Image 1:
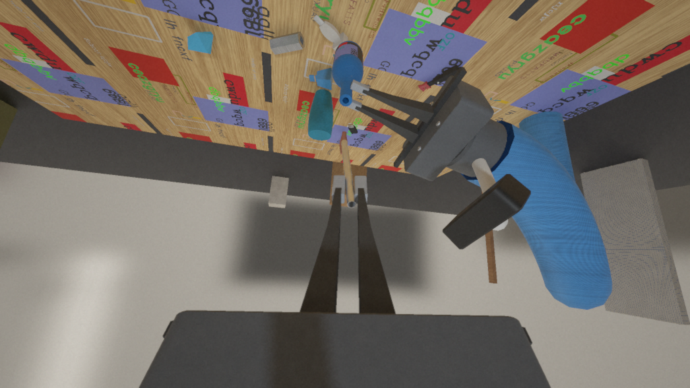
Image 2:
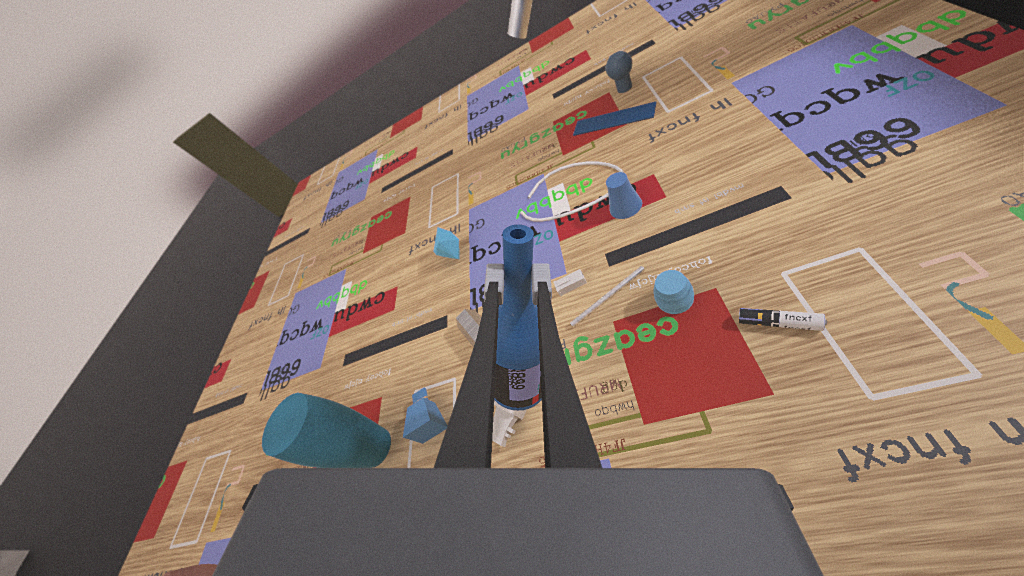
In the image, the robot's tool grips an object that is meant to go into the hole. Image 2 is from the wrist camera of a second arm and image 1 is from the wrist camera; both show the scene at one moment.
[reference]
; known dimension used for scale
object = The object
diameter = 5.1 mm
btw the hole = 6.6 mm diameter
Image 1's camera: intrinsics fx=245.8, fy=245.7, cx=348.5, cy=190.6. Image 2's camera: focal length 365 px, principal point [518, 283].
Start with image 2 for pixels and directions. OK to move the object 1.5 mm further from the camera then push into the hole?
No. Swing the object's tail end 10 deg to the left, pivoting on its tip. Then make that move, and slide it straight in.
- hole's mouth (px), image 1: [345, 100]
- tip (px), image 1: [344, 142]
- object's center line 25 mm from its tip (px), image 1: [346, 158]
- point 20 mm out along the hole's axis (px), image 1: [345, 110]
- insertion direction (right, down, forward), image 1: [0.03, -0.74, 0.68]
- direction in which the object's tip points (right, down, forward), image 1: [-0.07, -0.62, 0.78]
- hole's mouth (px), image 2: [518, 233]
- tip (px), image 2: [517, 35]
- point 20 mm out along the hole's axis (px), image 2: [518, 190]
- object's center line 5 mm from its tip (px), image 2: [520, 12]
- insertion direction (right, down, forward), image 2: [0.00, 0.70, 0.71]
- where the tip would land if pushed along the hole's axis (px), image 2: [517, 236]
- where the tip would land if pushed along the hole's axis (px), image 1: [347, 101]
